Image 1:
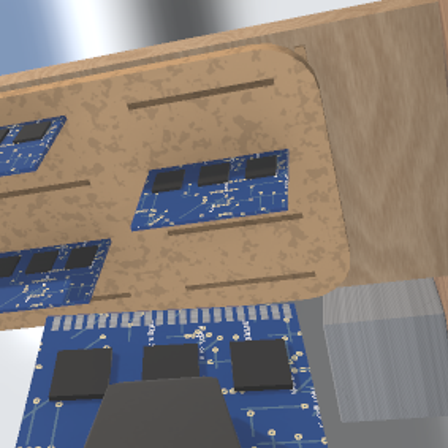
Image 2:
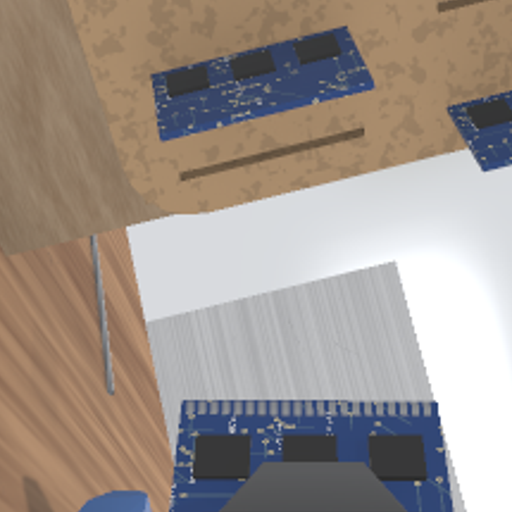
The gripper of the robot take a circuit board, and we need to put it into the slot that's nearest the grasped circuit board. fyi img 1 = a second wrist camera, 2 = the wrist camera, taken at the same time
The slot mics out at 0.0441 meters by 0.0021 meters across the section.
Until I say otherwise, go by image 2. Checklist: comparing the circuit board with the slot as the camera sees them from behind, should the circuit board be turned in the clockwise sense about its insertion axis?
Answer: No
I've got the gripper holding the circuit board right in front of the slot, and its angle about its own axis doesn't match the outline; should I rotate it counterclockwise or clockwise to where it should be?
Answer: Rotate it 11° counterclockwise.
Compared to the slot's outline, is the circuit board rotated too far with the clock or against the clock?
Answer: with
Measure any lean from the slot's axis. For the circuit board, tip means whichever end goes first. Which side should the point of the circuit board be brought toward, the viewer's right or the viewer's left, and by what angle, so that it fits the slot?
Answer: The viewer's left, 9°
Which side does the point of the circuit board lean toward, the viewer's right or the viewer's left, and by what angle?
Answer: The viewer's right, 9°
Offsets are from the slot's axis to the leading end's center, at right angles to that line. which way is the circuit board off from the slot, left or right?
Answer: left
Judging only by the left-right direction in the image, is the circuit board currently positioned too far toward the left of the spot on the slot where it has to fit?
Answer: Yes
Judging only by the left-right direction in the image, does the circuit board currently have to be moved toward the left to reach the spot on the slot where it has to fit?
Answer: No
